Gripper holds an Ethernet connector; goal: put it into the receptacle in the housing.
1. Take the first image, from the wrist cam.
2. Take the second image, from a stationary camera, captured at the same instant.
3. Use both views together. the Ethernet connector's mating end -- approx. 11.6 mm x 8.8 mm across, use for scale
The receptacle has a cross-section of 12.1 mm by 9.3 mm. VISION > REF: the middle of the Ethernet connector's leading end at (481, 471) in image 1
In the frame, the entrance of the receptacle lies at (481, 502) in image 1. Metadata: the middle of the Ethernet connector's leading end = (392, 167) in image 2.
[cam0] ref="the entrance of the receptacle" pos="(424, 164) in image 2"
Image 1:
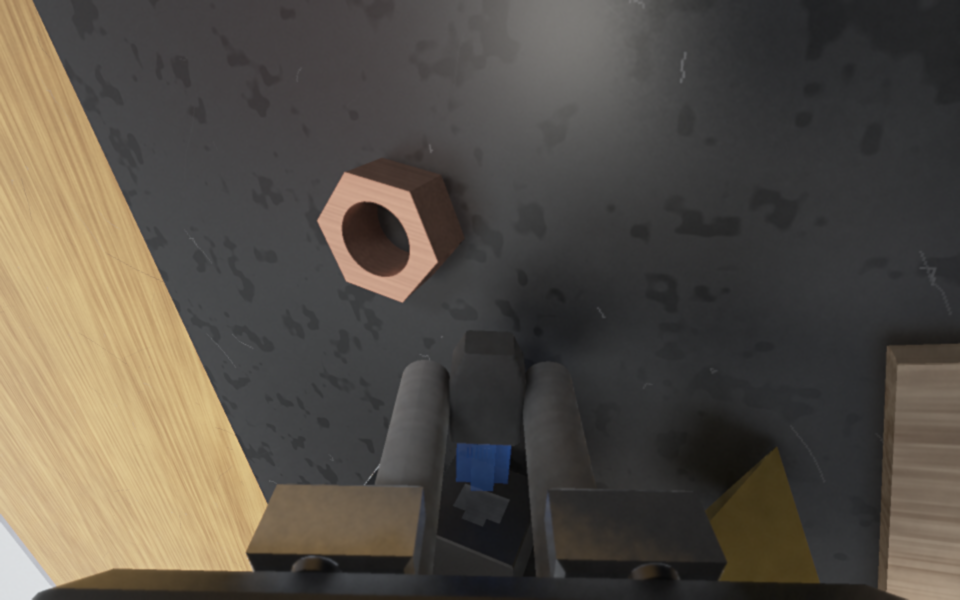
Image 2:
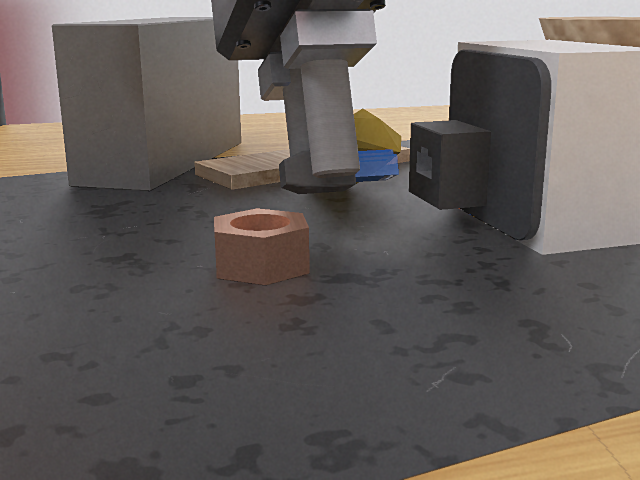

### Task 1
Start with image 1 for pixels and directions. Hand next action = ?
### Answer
Swing the Ethernet connector's back end 2° left, pivoting on its tip. Roll it 22° clockwise, as seen from its back end. Then push it straight in.
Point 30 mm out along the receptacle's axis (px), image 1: (482, 410)
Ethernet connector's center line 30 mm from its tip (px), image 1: (487, 370)
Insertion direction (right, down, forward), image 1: [0.00, 0.87, 0.50]
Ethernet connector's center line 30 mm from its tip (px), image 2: (303, 172)
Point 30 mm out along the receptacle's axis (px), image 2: (338, 171)
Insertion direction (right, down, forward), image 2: [0.96, -0.09, 0.27]
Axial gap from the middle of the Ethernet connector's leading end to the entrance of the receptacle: 11 mm
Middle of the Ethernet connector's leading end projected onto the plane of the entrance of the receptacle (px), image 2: (424, 165)
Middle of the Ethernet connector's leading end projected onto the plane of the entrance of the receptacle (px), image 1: (481, 502)
